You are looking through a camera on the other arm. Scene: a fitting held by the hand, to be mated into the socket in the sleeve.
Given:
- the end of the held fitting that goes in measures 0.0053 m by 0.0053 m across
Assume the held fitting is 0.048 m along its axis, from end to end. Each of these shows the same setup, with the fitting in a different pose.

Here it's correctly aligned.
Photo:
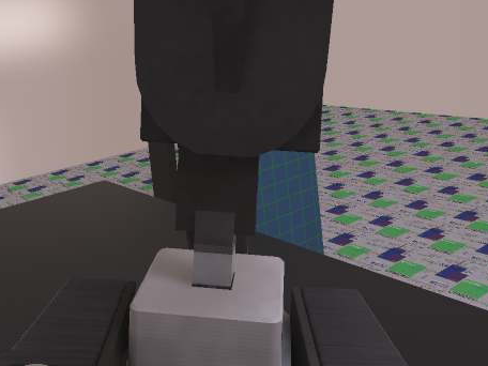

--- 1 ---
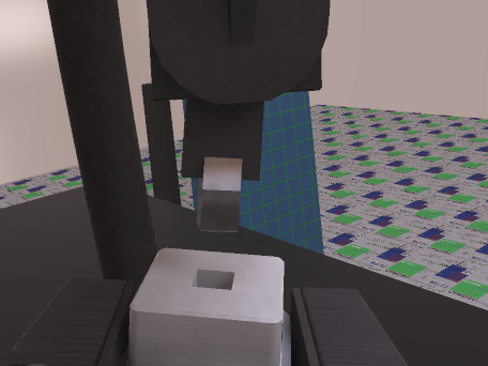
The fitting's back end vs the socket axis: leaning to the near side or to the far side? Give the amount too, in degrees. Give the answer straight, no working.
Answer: 10 deg to the far side
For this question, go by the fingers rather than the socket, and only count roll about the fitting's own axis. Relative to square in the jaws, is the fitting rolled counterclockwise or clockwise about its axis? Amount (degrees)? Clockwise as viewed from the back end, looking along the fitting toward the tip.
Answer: 0 deg
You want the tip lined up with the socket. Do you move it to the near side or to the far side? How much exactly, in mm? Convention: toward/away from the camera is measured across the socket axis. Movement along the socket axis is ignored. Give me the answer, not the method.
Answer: 1.3 mm to the near side
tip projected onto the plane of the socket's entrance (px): [214, 275]
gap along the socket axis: 6.9 mm

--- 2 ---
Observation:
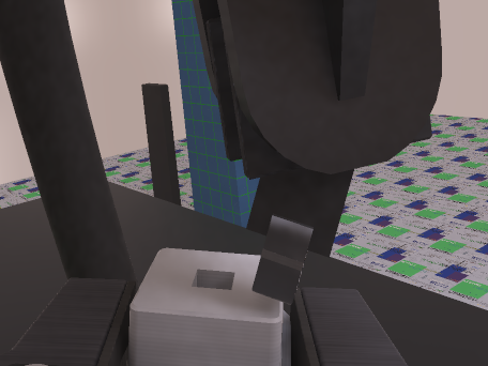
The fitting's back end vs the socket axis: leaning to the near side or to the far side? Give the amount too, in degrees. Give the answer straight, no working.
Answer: 1 deg to the far side
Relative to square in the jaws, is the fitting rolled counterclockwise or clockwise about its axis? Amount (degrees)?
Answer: 27 deg clockwise
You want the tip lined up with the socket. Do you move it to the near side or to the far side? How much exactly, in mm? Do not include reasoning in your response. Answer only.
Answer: 6.9 mm to the far side
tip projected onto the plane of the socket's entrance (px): [273, 307]
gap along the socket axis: 2.2 mm

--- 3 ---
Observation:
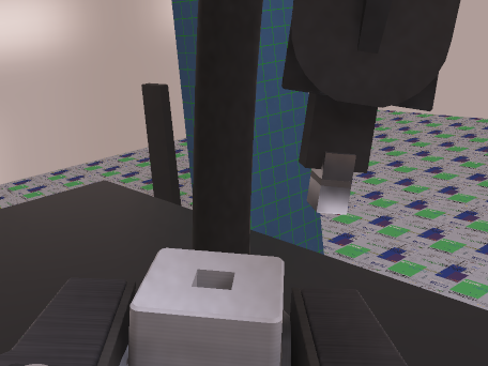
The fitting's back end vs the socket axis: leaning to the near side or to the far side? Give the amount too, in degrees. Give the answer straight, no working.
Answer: 1 deg to the far side
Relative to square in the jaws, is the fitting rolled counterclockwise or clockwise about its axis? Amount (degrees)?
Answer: 17 deg counterclockwise
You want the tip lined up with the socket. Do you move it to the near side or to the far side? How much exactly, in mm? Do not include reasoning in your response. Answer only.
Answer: 19.1 mm to the near side
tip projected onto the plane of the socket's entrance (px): [324, 236]
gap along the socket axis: 4.8 mm

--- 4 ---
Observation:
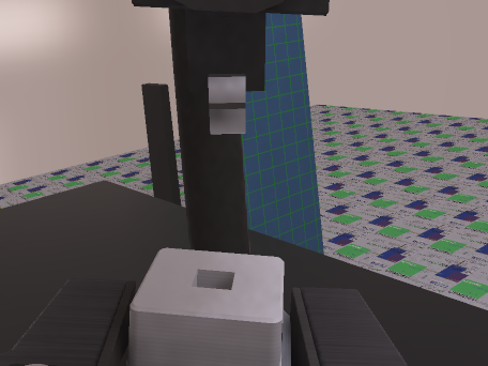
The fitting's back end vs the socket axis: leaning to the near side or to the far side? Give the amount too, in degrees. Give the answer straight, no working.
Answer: 24 deg to the near side
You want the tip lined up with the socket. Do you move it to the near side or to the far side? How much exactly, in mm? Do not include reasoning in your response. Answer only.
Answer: 9.3 mm to the near side
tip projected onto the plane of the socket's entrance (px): [221, 252]
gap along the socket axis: 20.1 mm

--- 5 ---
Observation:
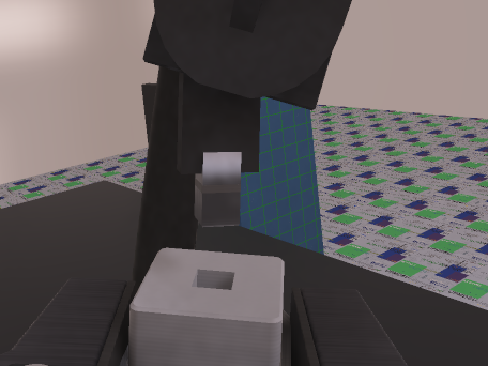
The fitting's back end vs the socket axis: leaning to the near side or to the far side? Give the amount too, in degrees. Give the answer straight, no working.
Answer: 5 deg to the far side
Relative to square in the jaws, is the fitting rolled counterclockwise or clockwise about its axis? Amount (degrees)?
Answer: 20 deg counterclockwise
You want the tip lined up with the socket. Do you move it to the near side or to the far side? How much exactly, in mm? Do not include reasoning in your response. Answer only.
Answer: 0.0 mm
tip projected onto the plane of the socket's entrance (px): [213, 279]
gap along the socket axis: 8.3 mm

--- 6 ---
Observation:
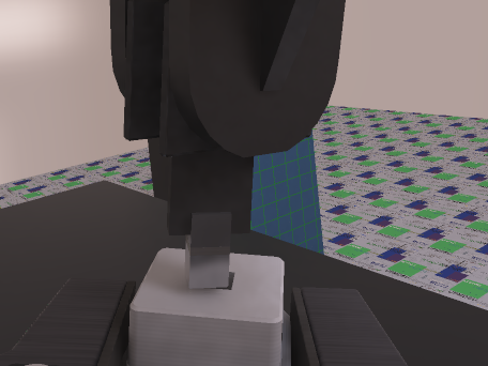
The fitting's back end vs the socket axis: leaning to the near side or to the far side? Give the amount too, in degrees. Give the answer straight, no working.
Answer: 0 deg
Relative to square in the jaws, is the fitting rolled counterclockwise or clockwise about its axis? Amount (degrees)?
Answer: 26 deg clockwise
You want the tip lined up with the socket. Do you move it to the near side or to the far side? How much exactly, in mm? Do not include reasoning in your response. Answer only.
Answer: 2.2 mm to the far side
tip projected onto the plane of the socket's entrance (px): [205, 286]
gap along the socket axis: 1.0 mm

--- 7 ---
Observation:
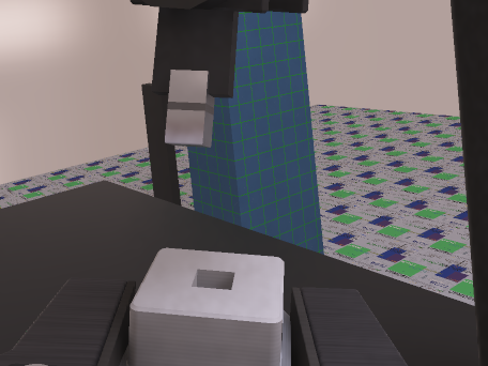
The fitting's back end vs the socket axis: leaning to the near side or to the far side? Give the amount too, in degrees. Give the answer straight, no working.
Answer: 17 deg to the far side
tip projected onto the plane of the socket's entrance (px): [182, 278]
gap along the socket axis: 18.8 mm
